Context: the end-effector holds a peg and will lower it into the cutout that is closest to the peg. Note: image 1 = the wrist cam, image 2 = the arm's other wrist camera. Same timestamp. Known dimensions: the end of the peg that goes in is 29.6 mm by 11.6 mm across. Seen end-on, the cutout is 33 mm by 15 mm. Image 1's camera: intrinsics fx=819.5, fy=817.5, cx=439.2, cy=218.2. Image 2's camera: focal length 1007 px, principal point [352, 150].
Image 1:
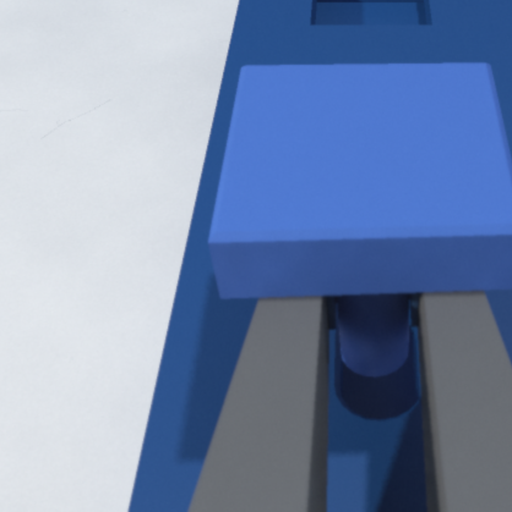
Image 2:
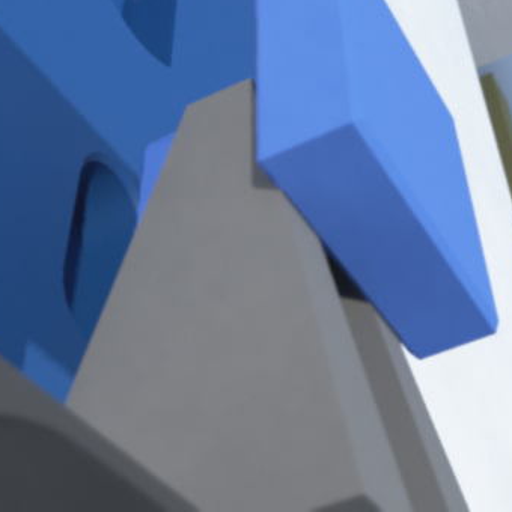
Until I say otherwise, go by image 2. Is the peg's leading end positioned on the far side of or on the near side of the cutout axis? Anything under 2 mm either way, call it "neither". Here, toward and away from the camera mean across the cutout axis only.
neither
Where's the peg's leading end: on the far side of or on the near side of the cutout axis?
near side
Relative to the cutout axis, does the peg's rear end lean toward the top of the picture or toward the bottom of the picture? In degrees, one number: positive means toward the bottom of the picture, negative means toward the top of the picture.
0
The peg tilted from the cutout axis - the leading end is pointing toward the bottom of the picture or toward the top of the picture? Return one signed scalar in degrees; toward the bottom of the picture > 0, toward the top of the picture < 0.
0
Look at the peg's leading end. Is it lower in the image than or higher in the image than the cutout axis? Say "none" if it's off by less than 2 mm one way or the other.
none
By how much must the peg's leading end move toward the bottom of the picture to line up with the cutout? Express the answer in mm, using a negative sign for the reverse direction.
0
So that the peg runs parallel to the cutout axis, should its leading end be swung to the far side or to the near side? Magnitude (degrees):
0°
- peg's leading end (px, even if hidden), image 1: [374, 313]
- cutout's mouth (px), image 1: [380, 341]
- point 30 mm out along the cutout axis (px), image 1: [378, 225]
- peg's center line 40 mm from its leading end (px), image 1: [368, 136]
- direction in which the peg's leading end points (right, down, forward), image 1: [-0.03, 0.73, 0.68]
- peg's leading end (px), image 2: [156, 227]
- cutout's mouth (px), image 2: [109, 249]
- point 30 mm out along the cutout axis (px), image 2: [294, 173]
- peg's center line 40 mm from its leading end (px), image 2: [417, 118]
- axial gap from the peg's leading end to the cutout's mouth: 9 mm
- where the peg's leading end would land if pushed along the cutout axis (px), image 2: [104, 248]
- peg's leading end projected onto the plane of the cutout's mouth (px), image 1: [374, 344]
